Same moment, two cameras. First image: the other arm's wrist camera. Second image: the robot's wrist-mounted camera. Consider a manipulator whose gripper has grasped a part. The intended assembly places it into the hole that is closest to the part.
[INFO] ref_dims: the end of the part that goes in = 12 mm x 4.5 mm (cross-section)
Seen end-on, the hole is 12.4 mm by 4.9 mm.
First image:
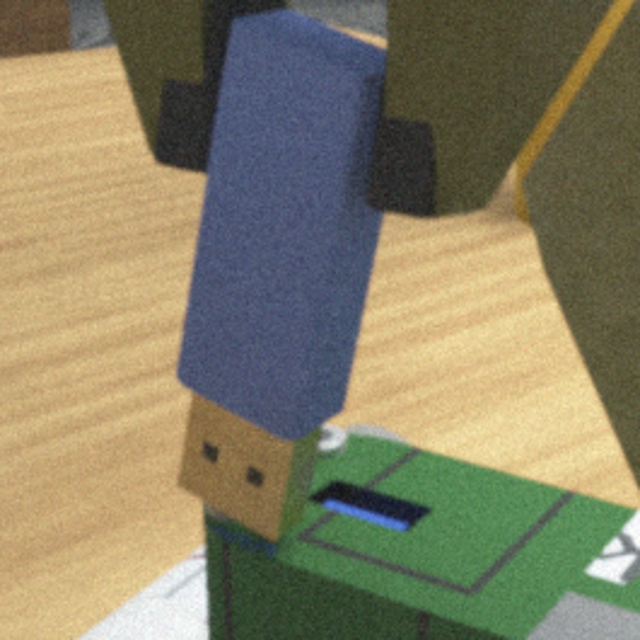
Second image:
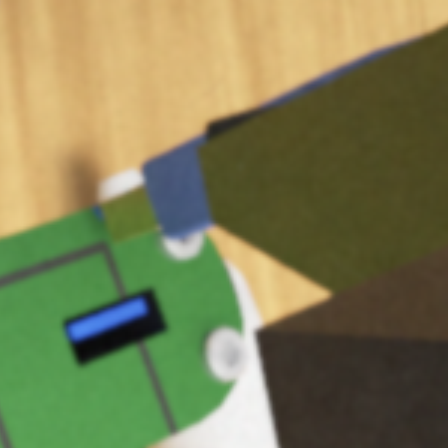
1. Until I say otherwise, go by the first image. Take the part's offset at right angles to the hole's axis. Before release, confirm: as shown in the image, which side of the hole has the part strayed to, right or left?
Left
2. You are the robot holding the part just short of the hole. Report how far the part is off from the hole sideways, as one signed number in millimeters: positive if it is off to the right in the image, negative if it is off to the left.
-12 mm
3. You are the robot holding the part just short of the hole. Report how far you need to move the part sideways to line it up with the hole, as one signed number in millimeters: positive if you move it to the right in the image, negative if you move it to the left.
+12 mm
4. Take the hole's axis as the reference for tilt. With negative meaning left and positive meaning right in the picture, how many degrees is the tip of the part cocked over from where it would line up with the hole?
-10°
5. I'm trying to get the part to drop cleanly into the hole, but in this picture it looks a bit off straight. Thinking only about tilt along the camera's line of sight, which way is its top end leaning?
Toward the camera
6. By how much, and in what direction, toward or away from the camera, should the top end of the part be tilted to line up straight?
7° away from the camera
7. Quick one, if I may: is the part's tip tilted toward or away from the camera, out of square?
Away
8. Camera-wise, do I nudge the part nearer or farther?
farther
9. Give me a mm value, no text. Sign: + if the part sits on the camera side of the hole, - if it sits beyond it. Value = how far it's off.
3
